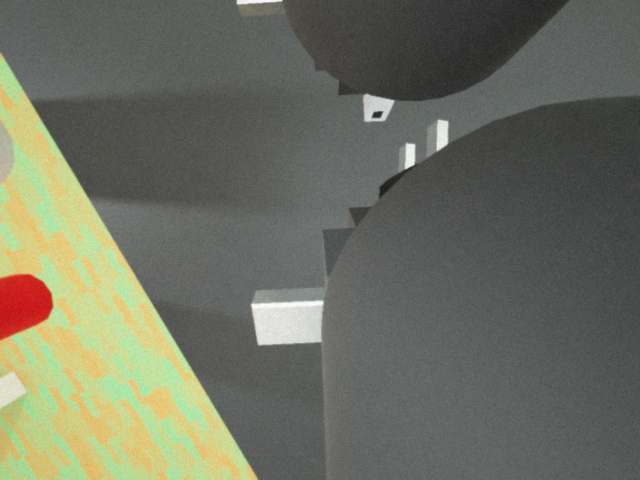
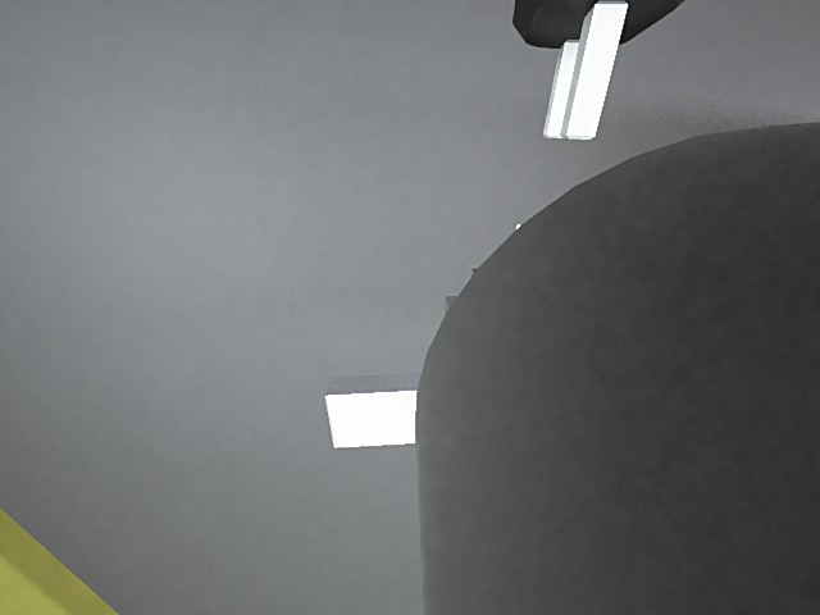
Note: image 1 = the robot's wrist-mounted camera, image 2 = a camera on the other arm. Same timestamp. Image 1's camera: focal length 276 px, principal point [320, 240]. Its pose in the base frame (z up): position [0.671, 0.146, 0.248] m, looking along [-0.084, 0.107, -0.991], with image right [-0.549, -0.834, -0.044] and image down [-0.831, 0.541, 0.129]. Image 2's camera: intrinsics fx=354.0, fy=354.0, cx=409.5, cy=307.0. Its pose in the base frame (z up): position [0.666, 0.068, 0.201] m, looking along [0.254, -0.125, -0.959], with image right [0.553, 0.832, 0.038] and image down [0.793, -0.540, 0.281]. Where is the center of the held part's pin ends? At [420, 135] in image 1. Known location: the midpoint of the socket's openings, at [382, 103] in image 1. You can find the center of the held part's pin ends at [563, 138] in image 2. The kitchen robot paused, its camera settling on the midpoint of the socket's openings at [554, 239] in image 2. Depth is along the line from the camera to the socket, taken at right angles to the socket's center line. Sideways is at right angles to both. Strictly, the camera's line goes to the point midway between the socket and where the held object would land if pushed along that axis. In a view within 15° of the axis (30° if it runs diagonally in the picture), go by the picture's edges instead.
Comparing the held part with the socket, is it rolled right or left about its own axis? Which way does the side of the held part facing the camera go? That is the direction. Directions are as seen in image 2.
left
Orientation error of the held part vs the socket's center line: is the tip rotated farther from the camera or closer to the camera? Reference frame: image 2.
closer
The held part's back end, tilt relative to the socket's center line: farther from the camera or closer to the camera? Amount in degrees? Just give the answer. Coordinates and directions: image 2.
2° farther
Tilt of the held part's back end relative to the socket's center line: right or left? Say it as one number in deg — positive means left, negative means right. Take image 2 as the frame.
-5
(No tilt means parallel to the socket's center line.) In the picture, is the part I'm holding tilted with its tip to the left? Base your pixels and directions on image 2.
Yes
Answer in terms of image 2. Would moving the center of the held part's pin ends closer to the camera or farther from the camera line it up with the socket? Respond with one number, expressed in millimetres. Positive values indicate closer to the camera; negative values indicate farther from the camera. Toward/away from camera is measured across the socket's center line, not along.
-23.6
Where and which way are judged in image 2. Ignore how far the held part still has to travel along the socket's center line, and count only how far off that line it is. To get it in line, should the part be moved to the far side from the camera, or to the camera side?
To the far side from the camera, 23.6 mm.
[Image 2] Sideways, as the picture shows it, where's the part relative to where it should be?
Too far left
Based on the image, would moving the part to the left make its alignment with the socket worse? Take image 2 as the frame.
Yes
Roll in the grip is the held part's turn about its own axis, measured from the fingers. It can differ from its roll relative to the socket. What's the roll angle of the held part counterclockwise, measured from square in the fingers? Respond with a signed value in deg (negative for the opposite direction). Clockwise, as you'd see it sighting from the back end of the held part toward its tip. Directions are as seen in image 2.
-11
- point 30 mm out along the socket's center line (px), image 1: [385, 164]
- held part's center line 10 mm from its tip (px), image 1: [419, 159]
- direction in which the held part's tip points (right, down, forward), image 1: [0.05, -1.00, 0.05]
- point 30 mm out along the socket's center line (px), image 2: [570, 114]
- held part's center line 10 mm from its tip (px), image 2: [577, 74]
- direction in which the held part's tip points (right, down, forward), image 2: [-0.05, 0.89, 0.45]
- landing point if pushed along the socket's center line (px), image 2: [546, 269]
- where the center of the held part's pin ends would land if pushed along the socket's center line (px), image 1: [416, 73]
